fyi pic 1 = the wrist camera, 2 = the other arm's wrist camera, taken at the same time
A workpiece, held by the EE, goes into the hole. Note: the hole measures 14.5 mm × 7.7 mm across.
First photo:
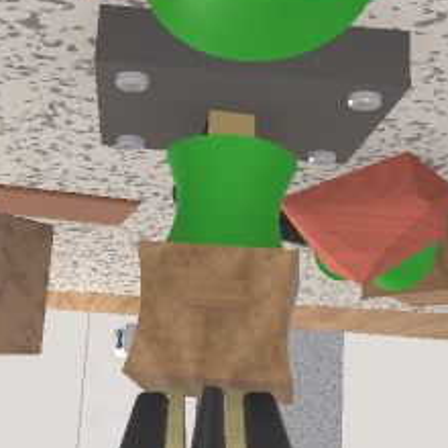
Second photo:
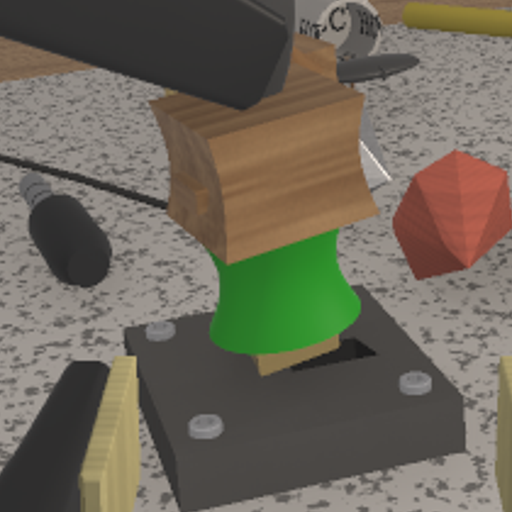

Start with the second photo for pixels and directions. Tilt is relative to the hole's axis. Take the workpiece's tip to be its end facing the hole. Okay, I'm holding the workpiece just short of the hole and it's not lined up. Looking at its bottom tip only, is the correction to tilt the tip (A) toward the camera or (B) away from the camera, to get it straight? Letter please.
A

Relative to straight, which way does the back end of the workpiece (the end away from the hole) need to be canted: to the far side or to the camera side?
Far side

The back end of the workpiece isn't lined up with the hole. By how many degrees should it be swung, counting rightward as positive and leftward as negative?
+4°

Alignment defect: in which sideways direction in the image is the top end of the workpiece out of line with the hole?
Left

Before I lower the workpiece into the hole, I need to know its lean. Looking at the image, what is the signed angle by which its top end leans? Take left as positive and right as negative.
4°

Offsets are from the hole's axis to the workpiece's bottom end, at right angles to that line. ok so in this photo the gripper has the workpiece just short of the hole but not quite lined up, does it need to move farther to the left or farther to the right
farther to the right

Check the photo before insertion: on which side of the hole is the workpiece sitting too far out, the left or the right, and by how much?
The left, 6.0 mm

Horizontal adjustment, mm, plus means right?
6.0 mm

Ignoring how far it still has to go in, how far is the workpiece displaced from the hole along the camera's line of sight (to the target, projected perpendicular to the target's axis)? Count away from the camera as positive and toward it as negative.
-0.6 mm

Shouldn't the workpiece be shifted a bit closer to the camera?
No

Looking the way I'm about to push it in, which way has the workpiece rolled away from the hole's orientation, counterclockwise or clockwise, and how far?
Counterclockwise, 10°.

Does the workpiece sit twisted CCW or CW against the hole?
It sits twisted 10° CCW.
